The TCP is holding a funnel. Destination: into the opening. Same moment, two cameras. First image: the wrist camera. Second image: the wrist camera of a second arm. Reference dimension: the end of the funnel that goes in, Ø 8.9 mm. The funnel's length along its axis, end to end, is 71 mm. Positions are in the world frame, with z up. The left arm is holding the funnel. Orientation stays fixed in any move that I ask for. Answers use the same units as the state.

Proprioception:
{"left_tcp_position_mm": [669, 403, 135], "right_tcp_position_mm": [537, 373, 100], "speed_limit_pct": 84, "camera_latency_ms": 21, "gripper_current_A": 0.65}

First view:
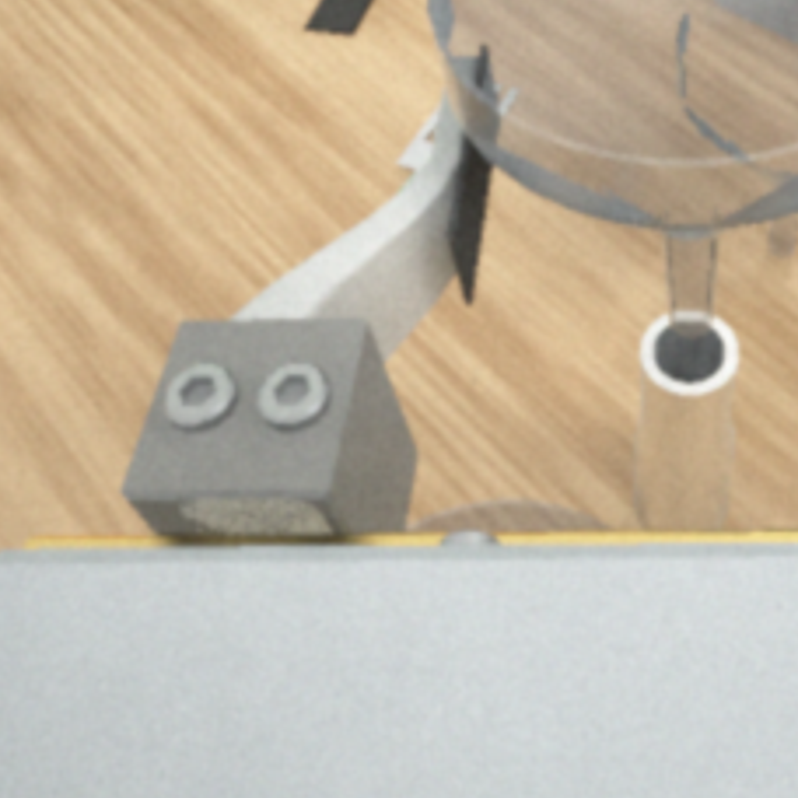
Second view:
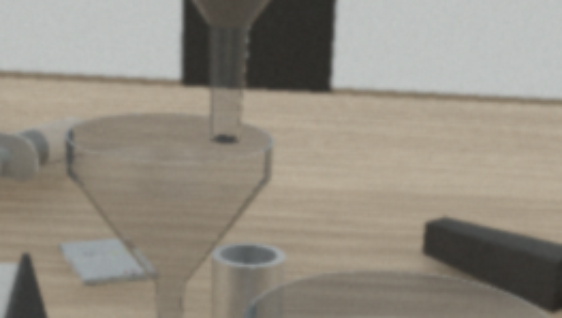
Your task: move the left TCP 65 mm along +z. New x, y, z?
[669, 403, 200]
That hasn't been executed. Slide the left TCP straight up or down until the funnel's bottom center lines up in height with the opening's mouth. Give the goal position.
[669, 403, 110]
